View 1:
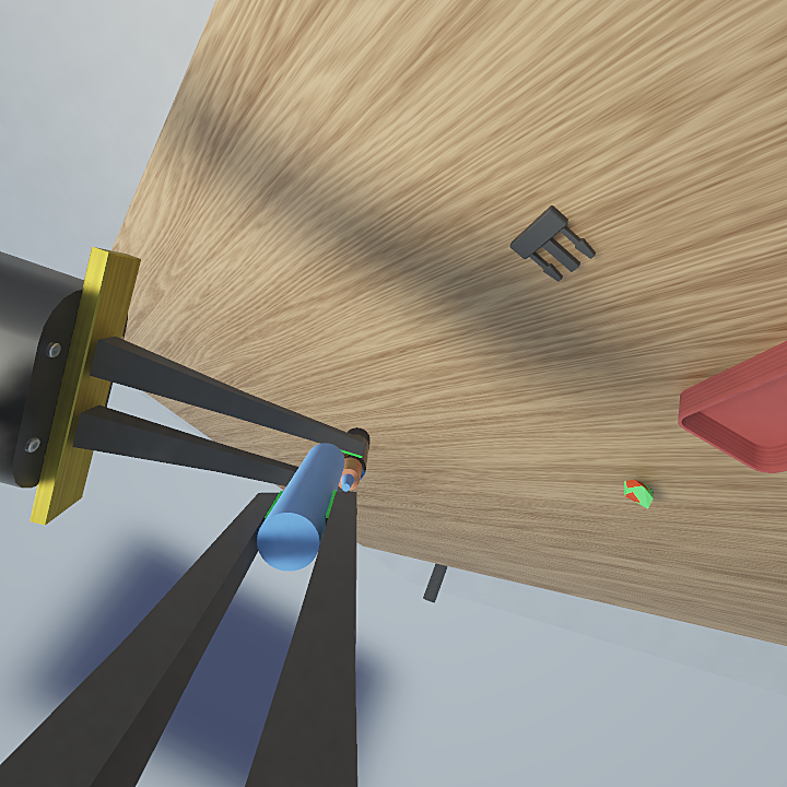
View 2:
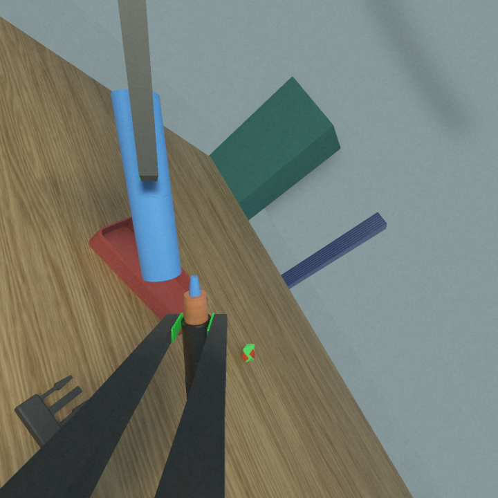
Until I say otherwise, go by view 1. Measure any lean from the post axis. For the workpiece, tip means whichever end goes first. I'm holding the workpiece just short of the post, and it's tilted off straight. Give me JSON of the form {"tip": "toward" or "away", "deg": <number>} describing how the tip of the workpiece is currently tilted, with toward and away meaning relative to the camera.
{"tip": "away", "deg": 2.5}
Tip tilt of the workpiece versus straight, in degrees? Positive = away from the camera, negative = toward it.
+2.5°
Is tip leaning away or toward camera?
away
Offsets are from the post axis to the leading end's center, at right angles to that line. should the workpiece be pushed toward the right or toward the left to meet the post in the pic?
toward the right
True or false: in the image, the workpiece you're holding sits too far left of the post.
True
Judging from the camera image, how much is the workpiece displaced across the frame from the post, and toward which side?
10 mm toward the left
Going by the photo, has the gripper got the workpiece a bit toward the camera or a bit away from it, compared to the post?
A bit toward the camera, 10 mm.
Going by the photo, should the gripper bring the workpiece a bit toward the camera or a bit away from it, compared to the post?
A bit away from the camera, 10 mm.
